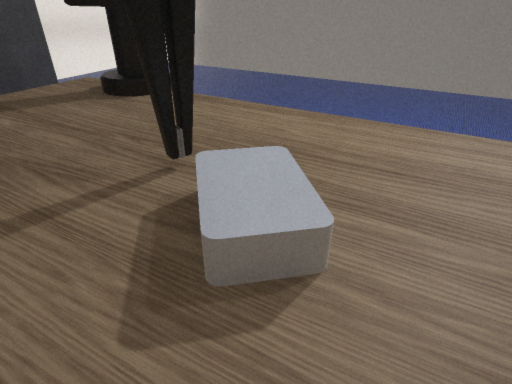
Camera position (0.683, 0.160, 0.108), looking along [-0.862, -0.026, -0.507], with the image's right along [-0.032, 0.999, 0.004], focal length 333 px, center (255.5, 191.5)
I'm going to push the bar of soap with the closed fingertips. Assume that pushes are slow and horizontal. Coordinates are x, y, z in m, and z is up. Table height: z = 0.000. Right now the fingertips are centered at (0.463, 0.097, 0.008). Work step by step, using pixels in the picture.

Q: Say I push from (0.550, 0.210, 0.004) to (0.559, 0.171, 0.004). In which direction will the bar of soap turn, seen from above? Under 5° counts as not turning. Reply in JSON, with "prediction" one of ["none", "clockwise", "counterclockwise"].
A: Center of mass: (253, 202)
Path: (365, 239) to (288, 248)
Looking along the push, its line passes 0.030 m left of the center of mass.
Pushing on the left turns it clockwise.
Answer: {"prediction": "clockwise"}
